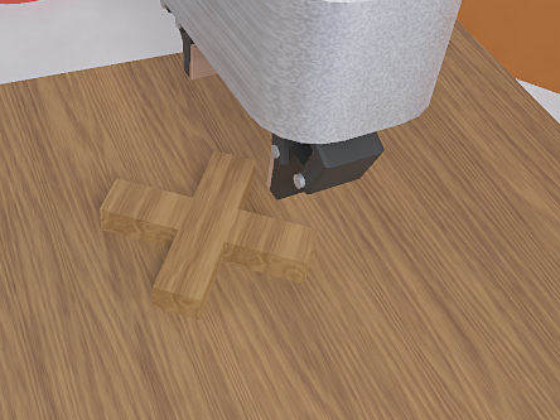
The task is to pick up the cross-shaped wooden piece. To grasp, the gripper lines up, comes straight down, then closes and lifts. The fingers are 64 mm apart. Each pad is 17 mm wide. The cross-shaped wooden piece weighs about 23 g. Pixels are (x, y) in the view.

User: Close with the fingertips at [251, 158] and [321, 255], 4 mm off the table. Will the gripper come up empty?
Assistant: Yes
